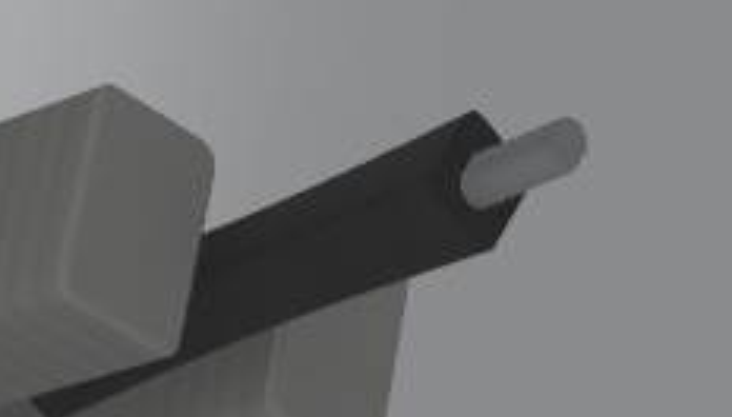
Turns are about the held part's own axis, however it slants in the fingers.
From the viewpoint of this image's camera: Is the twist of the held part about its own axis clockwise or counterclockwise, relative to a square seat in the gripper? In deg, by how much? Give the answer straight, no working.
24° clockwise
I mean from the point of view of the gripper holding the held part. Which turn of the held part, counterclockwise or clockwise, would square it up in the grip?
clockwise
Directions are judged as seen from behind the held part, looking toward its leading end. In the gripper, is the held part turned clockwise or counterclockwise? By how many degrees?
24° counterclockwise
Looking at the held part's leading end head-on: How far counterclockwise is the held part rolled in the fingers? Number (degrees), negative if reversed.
-24
